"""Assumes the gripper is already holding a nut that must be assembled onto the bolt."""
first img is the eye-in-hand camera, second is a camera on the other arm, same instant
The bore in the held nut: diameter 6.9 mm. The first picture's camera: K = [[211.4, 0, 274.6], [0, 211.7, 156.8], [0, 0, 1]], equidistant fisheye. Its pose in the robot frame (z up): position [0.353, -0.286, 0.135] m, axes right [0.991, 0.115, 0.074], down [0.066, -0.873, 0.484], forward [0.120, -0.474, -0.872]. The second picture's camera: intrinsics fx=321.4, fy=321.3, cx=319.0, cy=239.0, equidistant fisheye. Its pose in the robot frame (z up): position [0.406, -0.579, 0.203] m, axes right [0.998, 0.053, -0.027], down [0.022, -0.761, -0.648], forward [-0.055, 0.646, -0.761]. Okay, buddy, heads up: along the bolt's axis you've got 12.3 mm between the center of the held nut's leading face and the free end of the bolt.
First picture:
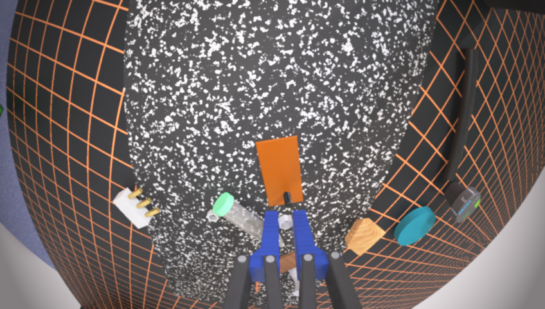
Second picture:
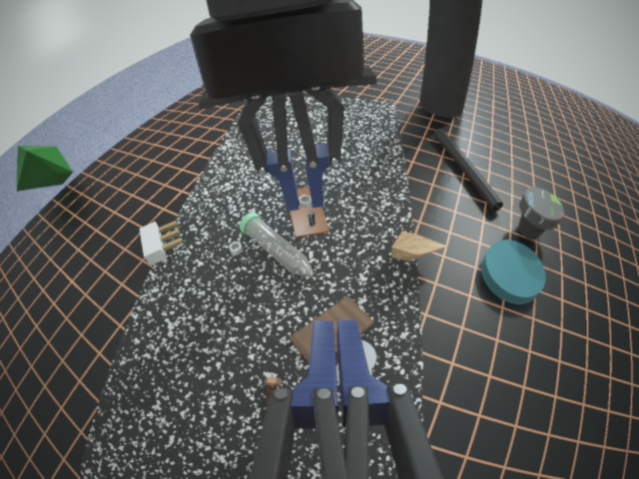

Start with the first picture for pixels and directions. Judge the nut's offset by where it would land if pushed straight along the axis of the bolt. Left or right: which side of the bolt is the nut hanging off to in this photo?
left
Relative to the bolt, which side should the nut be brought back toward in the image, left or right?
Right
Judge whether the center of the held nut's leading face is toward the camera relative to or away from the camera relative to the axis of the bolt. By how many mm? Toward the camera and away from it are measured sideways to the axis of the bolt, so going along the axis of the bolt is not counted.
2 mm away
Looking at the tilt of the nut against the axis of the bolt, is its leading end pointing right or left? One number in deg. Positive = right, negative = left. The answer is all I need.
-4
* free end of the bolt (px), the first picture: x=288, y=205
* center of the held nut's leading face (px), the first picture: x=284, y=219
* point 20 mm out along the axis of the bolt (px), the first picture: x=292, y=224
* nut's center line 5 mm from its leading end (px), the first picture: x=286, y=224
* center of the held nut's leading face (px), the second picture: x=305, y=203
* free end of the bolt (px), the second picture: x=311, y=212
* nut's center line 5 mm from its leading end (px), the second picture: x=305, y=199
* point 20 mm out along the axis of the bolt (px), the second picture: x=310, y=194
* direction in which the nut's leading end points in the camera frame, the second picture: [-0.04, 0.63, 0.77]
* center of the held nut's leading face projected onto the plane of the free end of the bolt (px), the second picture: x=305, y=214
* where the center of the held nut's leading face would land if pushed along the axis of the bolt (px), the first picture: x=283, y=208
